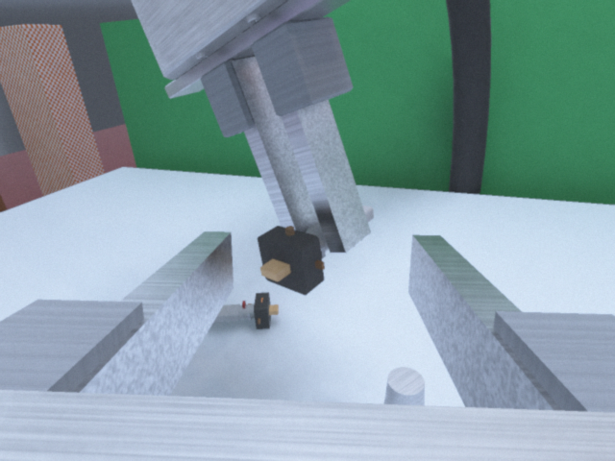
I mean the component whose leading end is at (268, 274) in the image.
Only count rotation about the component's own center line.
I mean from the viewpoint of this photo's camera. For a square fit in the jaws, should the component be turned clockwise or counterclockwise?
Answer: Counterclockwise
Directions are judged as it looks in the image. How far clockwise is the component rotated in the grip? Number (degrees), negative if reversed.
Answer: 16
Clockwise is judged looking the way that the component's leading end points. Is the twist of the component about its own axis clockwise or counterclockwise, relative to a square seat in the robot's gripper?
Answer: Counterclockwise
